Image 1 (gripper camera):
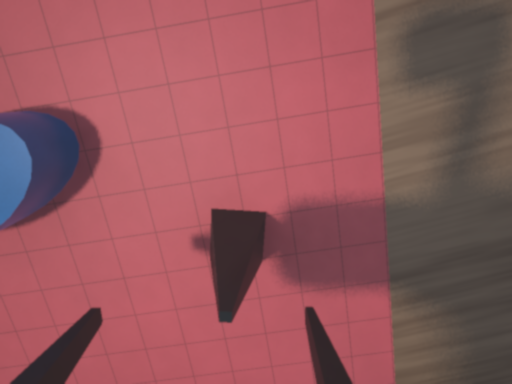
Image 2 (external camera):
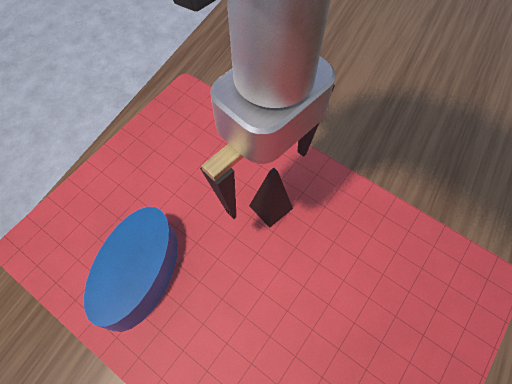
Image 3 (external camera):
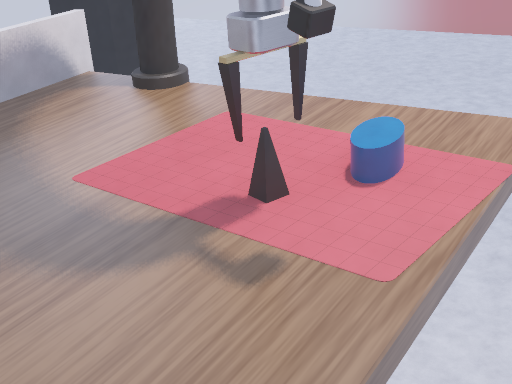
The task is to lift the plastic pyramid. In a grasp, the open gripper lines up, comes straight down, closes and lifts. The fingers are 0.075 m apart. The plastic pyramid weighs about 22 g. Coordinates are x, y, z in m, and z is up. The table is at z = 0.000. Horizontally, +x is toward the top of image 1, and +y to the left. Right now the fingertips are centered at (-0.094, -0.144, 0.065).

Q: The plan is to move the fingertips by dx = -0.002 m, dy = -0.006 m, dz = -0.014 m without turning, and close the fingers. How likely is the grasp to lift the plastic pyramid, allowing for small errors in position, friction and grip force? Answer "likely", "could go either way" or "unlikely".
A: likely

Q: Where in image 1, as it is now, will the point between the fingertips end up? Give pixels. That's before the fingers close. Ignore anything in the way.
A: (222, 296)

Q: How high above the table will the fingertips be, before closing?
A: 0.051 m
